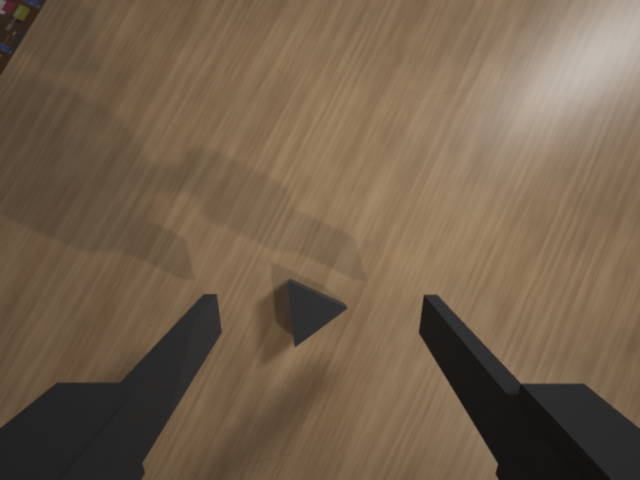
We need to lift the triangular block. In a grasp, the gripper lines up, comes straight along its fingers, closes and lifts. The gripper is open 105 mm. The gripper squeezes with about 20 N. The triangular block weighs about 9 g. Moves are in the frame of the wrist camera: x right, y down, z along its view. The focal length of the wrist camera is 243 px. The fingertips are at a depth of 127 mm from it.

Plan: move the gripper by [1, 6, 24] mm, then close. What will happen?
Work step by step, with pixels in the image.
Open fingertips: [237, 310] and [406, 310]
Their height above the table: 10 mm
Way in: clear.
The fingers overlap it by 9 mm from their tips.
Width at the pads: 35 mm
Once gripped, the pads press on it about 5° from head-on.
Weight: about 9 g
Center of mass: [310, 309]
The pads can hold that.
Answer: It's held firmly, and lifts cleanly.

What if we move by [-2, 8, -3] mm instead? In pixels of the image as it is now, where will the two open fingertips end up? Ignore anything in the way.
[214, 330] and [419, 330]

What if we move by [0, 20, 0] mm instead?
[220, 351] and [420, 352]

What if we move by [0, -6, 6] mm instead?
[224, 298] and [416, 299]
